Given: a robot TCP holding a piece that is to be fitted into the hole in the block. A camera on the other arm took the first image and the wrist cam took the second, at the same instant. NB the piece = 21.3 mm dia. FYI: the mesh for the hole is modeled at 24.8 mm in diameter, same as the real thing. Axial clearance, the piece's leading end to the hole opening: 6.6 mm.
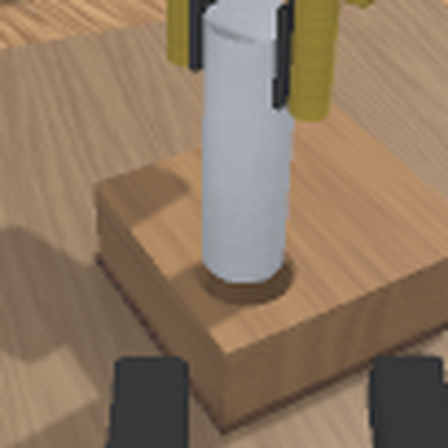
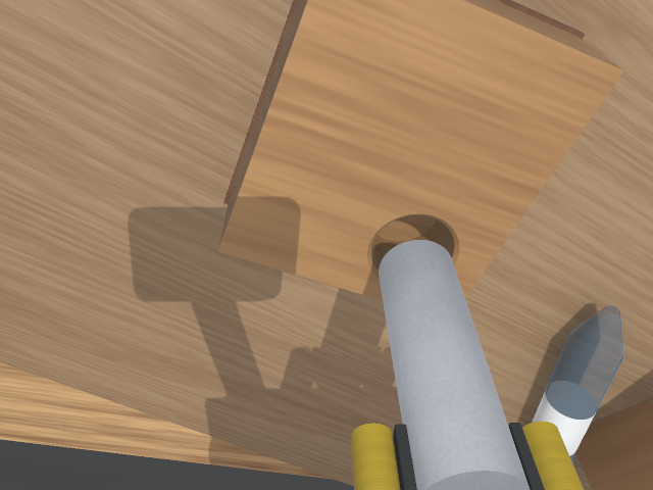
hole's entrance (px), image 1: [246, 270]
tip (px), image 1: [243, 254]
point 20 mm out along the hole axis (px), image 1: [248, 214]
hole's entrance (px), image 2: [413, 253]
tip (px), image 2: [415, 270]
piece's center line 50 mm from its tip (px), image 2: [450, 411]
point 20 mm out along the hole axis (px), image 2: [424, 296]
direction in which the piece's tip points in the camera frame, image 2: [-0.01, -0.58, 0.81]
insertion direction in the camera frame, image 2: [-0.02, -0.58, 0.82]
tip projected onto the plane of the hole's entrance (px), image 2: [412, 256]
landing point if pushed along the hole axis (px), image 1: [242, 272]
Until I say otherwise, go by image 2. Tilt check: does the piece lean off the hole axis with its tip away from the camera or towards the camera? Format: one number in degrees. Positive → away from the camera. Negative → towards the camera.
0
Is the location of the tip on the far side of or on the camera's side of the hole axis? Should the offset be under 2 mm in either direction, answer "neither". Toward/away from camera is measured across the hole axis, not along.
neither
